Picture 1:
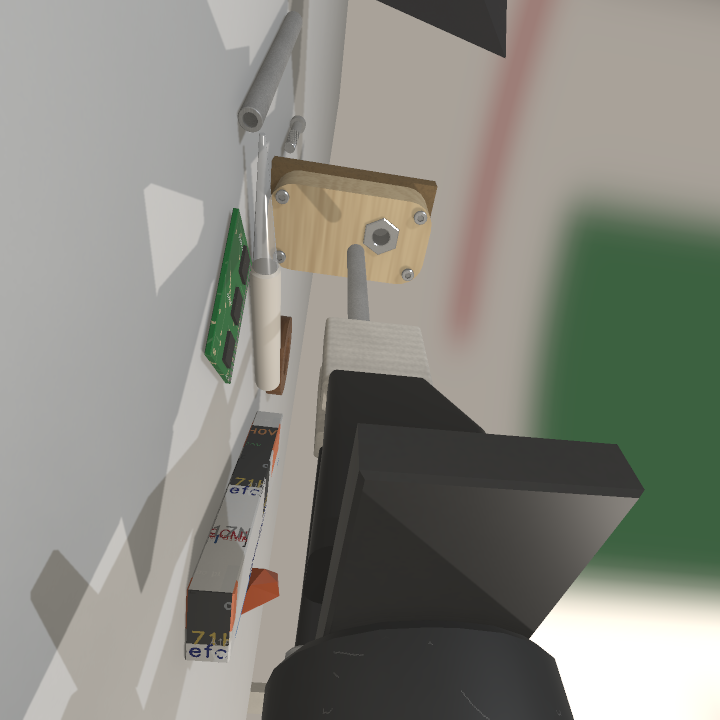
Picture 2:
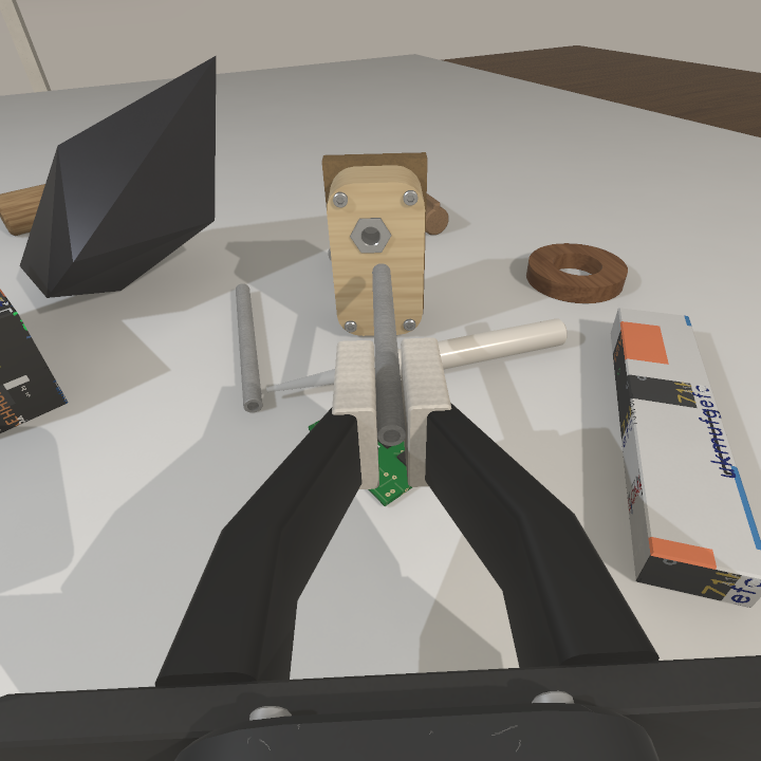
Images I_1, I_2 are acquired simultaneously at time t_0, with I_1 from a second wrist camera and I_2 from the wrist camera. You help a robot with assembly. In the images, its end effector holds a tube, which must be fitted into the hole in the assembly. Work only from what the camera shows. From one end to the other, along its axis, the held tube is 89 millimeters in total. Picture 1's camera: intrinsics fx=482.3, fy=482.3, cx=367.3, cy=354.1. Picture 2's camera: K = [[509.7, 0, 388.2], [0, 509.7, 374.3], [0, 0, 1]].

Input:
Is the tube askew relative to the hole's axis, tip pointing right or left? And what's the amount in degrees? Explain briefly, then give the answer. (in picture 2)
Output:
Tip at (381, 272)
50 mm back along its center line: (385, 345)
If it were straight, that would be at (383, 351)
The difference has a component of 2.9 px right
At about 3.34 px/mm, that's 2.9 / 3.34 = 0.9 mm
Its rear end leans asin(0.9 / 50) = 1° that way, so its tip points left
Answer: left, 1°

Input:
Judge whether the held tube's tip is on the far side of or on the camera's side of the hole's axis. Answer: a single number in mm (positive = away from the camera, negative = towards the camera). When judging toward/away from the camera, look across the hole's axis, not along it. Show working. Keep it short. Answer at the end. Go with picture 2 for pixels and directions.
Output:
Picture 2: tip at (381, 272), hole at (370, 236)
Picture 1: tip at (355, 252), hole at (381, 237)
Let g be the gap along the axis, d the offset away from picture 2's camera, and s the offset to the right in picture 2
s ≈ 4.0 mm
In picture 2 it looks 12.7 mm out along the axis: 0.41 g + 0.91 d - 0.02 s = 12.7
In picture 1 it looks 4.9 mm out along the axis: 0.37 g - 0.24 d + 0.9 s = 4.9
Solving: g = 9.8 mm, d = 9.6 mm
Answer: 9.6

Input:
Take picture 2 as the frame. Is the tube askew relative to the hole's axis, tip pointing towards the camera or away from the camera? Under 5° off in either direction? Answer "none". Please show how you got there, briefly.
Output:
If it were straight, the tube would be seen about 28° from end-on
It's seen about 26° from end-on
Its rear end leans 28 - 26 = 2° towards the camera, so its tip points away from the camera
Answer: none

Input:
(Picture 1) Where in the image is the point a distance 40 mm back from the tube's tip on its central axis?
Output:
(358, 304)

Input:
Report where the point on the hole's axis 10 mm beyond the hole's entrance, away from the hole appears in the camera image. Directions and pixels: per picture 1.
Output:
(381, 247)

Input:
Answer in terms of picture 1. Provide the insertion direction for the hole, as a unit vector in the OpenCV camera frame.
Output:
[0.00, -0.58, 0.81]

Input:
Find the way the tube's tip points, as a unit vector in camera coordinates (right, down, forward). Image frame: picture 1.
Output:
[-0.04, -0.60, 0.80]

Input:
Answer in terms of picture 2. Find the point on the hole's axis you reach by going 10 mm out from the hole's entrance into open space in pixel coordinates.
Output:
(370, 248)

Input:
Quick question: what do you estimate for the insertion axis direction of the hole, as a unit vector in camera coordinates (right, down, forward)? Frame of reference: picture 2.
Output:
[-0.02, -0.63, 0.77]

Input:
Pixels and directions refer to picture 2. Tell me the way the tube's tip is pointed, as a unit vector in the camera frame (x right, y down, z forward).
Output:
[-0.04, -0.60, 0.80]

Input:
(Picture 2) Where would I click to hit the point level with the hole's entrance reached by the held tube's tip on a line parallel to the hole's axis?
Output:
(381, 260)

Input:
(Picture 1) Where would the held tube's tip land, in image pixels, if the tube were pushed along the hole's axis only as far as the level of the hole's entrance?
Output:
(356, 242)

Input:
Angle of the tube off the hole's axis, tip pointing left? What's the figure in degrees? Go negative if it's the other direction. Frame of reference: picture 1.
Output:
2
